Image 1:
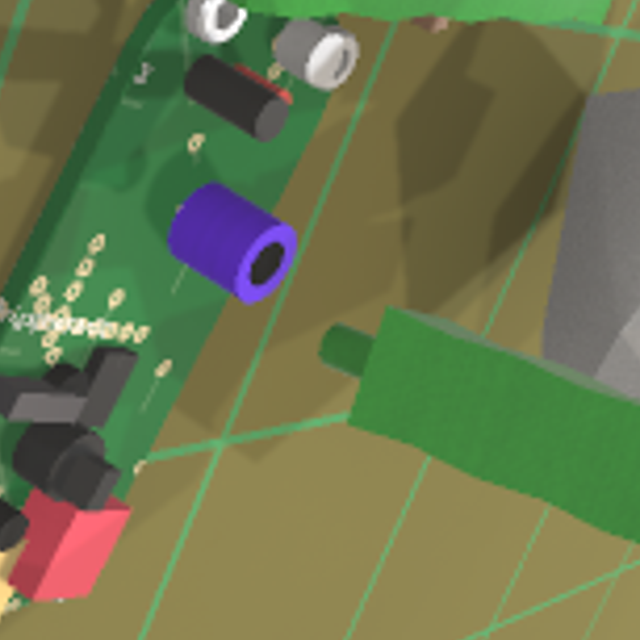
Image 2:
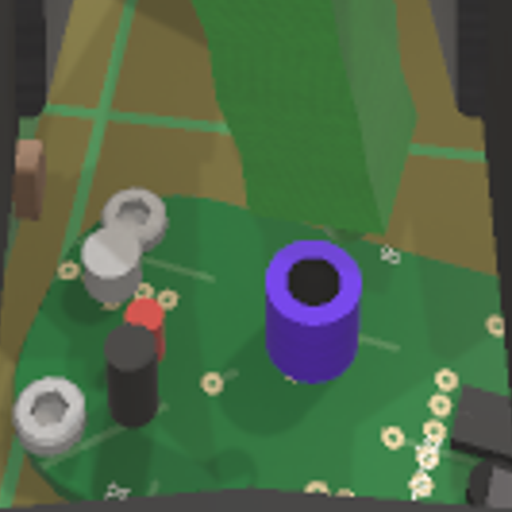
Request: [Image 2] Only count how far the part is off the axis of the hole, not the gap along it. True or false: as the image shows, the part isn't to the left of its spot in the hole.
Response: True

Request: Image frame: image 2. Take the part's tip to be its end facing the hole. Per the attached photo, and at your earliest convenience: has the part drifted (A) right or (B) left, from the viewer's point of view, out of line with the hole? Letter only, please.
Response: A

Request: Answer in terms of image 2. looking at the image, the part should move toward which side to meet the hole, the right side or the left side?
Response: the left side

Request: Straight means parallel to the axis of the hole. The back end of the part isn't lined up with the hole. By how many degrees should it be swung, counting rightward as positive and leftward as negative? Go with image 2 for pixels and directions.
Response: +10°

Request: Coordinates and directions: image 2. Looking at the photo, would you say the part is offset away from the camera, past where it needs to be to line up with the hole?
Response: No

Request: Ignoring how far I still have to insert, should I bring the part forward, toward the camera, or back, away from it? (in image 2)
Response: I should bring it back.

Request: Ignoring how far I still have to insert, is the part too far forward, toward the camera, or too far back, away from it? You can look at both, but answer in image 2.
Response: It's too far forward.
